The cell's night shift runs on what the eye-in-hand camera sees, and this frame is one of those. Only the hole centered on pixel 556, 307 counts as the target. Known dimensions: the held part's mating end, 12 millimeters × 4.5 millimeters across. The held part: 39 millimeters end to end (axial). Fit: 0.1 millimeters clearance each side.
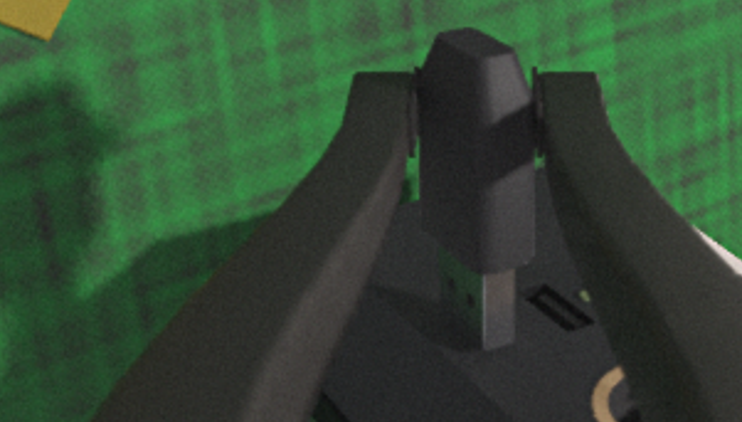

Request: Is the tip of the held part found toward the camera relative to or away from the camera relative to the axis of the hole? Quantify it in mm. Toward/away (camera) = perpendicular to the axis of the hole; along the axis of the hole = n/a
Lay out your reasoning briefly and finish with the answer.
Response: Tip at [476, 327], hole at [556, 307]
Gap along the axis ≈ 0.8 mm
Pushed straight in, it lands at [476, 332]
Its miss has a component of 26.5 px toward the camera
Scale that way ≈ 3.92 px/mm
Offset = 26.5 / 3.92 = 6.8 mm
=> 6.8 mm toward
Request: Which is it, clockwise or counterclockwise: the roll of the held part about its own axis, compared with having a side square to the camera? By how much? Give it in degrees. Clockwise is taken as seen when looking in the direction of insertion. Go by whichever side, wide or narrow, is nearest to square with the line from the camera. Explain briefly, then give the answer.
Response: Across its tip, its midline runs from [461, 331] to [490, 322]
Square to the camera, that would run from [458, 327] to [493, 327]
So it's rolled about 30° counterclockwise
=> 30° counterclockwise
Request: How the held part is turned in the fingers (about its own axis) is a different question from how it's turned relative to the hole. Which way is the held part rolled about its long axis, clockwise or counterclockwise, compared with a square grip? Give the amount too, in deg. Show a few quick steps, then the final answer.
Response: Across its tip, its midline runs from [461, 331] to [490, 322]
Square in the fingers, that would run from [458, 327] to [493, 327]
So it's rolled about 31° counterclockwise
=> 31° counterclockwise
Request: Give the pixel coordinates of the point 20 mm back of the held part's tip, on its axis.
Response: [475, 186]
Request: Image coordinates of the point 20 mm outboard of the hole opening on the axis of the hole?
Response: [558, 171]
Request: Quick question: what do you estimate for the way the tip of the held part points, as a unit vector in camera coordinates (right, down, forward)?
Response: [0.00, 0.96, 0.26]
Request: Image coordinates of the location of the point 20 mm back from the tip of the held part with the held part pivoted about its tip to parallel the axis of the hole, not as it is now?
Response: [476, 187]
